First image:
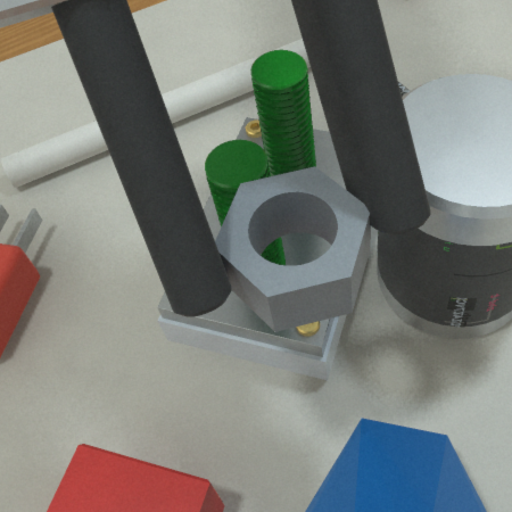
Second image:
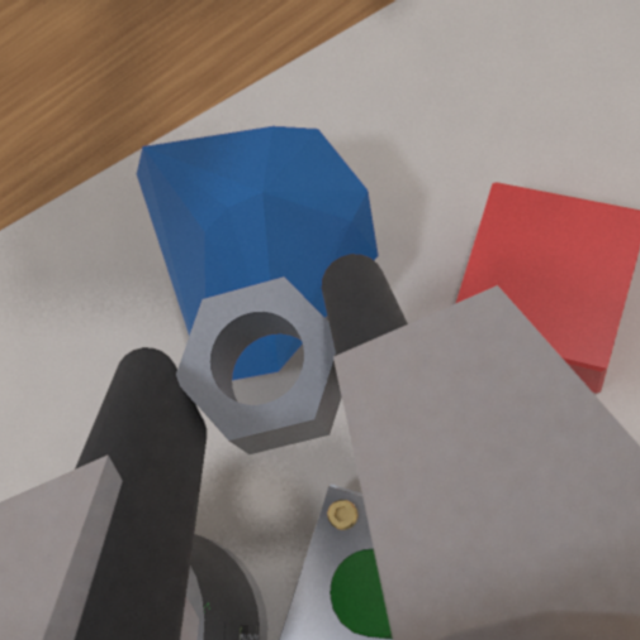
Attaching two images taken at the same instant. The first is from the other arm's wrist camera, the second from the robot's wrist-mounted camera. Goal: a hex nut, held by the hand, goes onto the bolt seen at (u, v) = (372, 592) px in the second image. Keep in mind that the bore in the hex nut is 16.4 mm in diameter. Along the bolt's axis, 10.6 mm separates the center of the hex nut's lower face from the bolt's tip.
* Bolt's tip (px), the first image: [235, 161]
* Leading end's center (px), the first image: [298, 266]
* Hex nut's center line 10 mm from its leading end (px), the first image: [294, 238]
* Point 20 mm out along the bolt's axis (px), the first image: [222, 103]
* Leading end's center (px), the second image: [275, 377]
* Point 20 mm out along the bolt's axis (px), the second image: [352, 585]
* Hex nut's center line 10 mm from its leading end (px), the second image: [261, 363]
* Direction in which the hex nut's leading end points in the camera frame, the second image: [0.25, 0.26, 0.93]
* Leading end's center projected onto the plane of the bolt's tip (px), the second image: [289, 391]
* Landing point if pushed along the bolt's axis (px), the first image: [302, 293]
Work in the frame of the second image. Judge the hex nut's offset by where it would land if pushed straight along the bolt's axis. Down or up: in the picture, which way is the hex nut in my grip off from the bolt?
up
